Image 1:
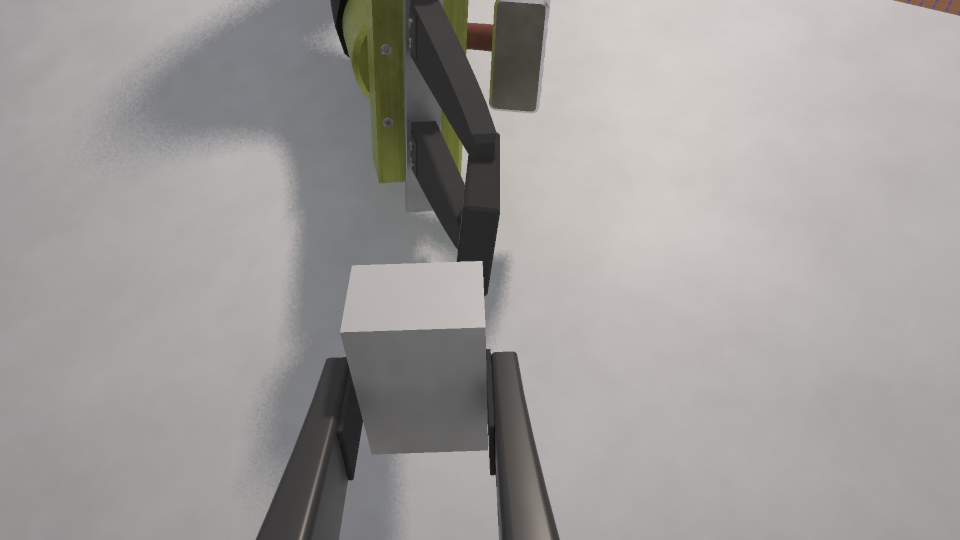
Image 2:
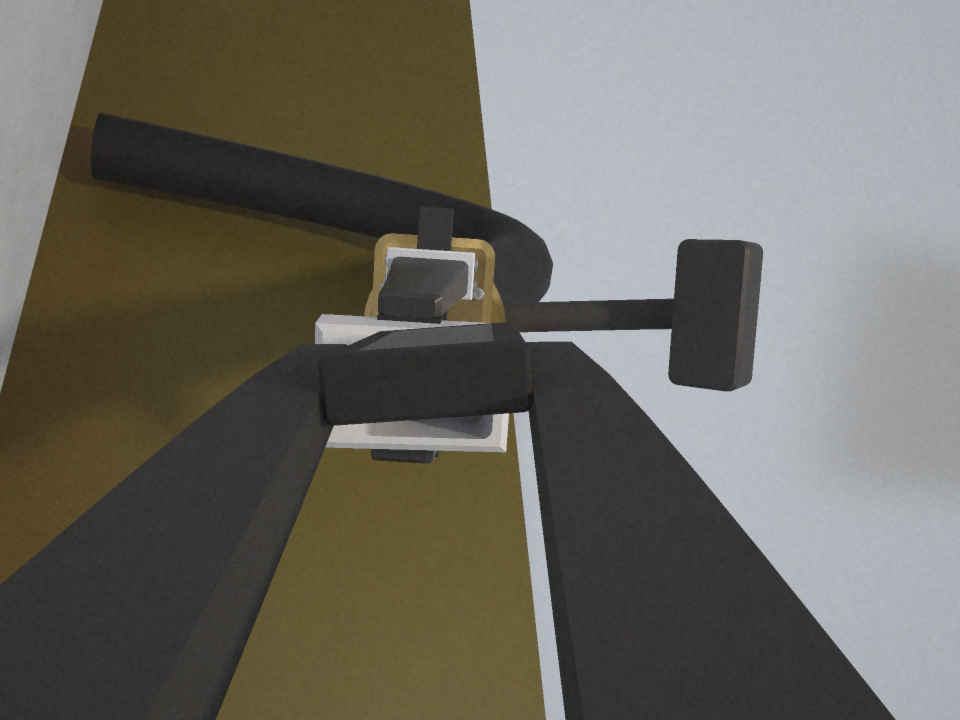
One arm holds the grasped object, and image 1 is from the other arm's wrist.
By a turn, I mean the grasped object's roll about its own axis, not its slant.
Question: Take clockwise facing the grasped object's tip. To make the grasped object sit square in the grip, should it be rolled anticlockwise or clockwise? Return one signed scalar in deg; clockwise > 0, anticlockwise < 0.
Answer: -3
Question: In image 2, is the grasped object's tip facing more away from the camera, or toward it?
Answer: away
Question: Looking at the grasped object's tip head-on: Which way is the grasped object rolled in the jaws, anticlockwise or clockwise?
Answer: clockwise
